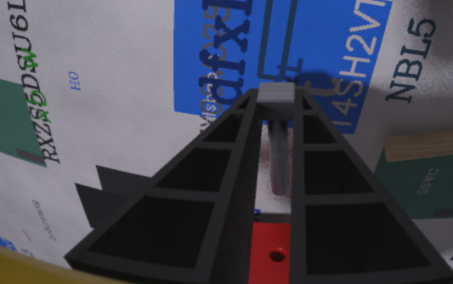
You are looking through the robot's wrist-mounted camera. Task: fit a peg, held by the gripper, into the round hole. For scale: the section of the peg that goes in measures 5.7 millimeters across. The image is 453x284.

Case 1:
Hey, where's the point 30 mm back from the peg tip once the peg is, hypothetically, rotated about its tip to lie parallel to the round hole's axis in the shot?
(281, 116)
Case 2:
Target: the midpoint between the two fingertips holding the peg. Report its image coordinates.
(278, 106)
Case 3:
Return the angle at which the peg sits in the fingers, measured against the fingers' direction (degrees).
90.0 deg
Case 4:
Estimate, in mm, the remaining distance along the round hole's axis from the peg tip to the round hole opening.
41.6 mm
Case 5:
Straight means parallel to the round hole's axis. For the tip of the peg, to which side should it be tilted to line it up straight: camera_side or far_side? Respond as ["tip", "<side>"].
["tip", "far_side"]
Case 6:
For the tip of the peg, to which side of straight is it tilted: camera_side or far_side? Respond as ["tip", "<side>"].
["tip", "camera_side"]
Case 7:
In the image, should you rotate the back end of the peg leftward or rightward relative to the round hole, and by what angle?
Rightward, 2.4°
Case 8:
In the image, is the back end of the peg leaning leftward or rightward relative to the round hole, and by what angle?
Leftward, 2.4°
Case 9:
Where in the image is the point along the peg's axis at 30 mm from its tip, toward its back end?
(277, 114)
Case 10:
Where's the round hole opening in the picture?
(277, 254)
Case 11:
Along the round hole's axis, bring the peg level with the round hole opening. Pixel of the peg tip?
(279, 255)
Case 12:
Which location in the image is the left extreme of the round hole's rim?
(270, 254)
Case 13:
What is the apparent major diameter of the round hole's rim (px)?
15 px
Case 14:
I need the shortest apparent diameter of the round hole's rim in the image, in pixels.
12 px
